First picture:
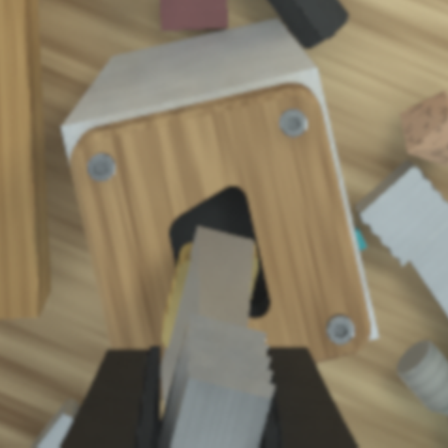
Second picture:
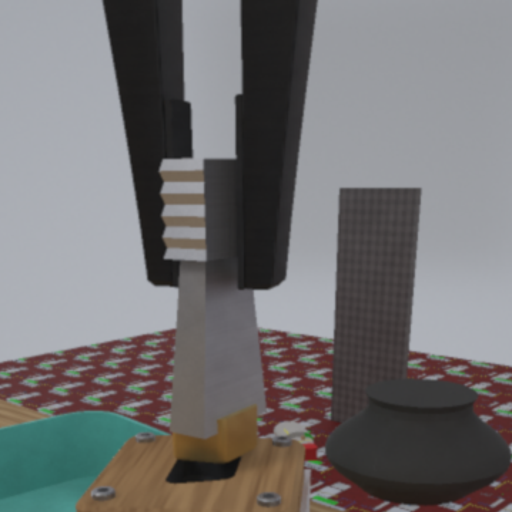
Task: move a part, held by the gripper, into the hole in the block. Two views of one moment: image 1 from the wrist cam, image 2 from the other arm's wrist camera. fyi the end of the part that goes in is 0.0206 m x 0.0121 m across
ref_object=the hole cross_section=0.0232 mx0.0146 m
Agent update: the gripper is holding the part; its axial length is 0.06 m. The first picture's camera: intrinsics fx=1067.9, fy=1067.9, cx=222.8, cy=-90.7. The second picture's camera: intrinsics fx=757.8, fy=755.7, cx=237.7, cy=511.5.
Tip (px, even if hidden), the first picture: [207, 290]
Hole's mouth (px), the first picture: [217, 258]
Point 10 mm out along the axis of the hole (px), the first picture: [218, 277]
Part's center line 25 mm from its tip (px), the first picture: [207, 348]
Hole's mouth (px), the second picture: [206, 465]
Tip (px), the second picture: [220, 450]
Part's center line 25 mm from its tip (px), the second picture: [217, 339]
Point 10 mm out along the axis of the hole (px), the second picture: [204, 422]
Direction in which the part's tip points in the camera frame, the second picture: [0.01, 0.91, 0.41]
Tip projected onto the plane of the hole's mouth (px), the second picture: [220, 459]
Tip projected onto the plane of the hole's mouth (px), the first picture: [207, 285]
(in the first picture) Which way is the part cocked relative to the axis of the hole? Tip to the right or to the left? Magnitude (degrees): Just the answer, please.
0°
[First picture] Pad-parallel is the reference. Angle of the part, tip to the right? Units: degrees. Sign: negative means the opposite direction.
0
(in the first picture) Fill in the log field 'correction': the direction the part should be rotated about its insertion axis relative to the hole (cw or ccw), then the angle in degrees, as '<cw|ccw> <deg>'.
ccw 28
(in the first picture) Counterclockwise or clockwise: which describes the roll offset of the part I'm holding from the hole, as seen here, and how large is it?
Clockwise, 28°.
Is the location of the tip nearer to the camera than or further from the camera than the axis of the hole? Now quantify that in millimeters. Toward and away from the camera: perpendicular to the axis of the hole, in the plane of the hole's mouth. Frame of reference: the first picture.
5 mm further
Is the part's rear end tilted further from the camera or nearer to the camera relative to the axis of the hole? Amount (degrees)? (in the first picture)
0°
